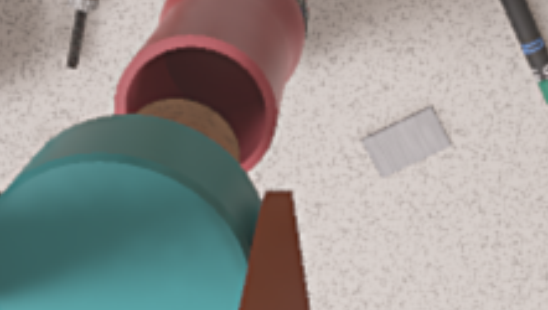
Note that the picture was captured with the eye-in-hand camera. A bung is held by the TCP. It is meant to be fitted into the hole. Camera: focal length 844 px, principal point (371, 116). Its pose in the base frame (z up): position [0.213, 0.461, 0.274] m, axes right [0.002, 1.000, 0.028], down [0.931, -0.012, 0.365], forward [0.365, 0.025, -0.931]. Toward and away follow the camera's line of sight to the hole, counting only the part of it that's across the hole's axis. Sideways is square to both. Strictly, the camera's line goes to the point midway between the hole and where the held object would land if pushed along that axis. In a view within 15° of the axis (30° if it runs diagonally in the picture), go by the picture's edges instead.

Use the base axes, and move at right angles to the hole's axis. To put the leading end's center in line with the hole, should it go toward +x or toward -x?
-x
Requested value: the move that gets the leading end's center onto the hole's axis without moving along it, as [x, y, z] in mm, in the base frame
[-1.4, 0.1, 0.0]
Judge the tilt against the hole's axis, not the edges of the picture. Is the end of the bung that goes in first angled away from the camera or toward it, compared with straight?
toward
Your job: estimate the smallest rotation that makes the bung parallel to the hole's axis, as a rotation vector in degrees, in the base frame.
[-2, -2, 0]
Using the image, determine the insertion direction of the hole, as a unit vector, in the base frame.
[0.00, 0.00, -1.00]
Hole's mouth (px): (195, 113)
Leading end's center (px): (180, 153)
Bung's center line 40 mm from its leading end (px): (126, 261)
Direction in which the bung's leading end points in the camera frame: [0.01, -0.40, 0.92]
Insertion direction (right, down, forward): [-0.03, -0.37, 0.93]
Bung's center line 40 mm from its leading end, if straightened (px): (136, 253)
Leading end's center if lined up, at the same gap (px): (180, 147)
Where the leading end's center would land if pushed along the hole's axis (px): (196, 119)
